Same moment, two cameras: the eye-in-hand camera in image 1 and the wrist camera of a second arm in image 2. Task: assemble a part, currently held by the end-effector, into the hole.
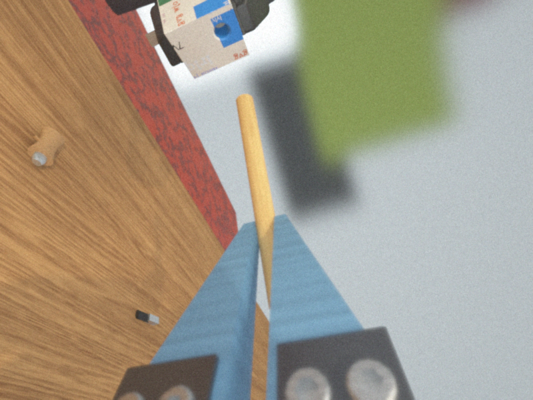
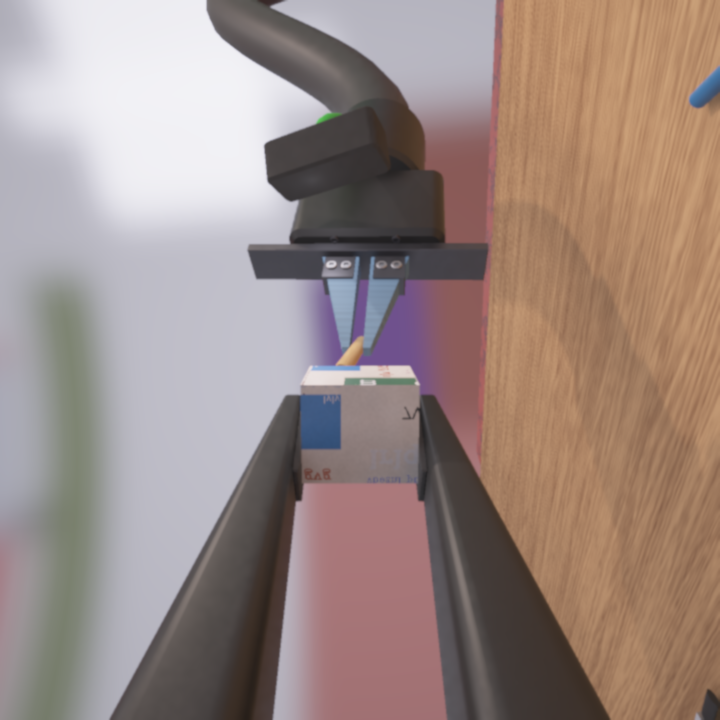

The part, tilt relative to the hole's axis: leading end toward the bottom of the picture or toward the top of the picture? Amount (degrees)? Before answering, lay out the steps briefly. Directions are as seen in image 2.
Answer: Leading end at (341, 372)
50 mm back along its center line: (356, 350)
If it were straight, that would be at (344, 353)
The difference has a component of 2.2 px toward the top of the picture
At about 2.04 px/mm, that's 2.2 / 2.04 = 1.1 mm
Its back end leans asin(1.1 / 50) = 1° that way, so its leading end points toward the bottom of the picture
Answer: Down, 1°
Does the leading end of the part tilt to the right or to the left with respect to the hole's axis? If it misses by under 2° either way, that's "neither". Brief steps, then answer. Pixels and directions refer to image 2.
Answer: Leading end at (341, 372)
50 mm back along its center line: (356, 350)
If it were straight, that would be at (344, 353)
The difference has a component of 11.3 px to the right
At about 2.06 px/mm, that's 11.3 / 2.06 = 5.5 mm
Its back end leans asin(5.5 / 50) = 6° that way, so its leading end points to the left
Answer: Left
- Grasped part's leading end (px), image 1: (244, 100)
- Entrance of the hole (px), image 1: (222, 31)
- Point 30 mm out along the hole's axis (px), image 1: (237, 80)
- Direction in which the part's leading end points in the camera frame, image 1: [-0.17, -0.91, 0.38]
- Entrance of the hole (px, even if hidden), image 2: (336, 396)
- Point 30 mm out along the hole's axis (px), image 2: (340, 377)
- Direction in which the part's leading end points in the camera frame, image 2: [-0.11, 0.19, -0.98]
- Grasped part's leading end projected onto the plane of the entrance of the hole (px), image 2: (336, 396)
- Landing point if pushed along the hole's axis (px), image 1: (222, 32)
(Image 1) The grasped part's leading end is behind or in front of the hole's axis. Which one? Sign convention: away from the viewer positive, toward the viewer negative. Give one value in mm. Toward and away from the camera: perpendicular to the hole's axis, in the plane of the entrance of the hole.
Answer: +0.1
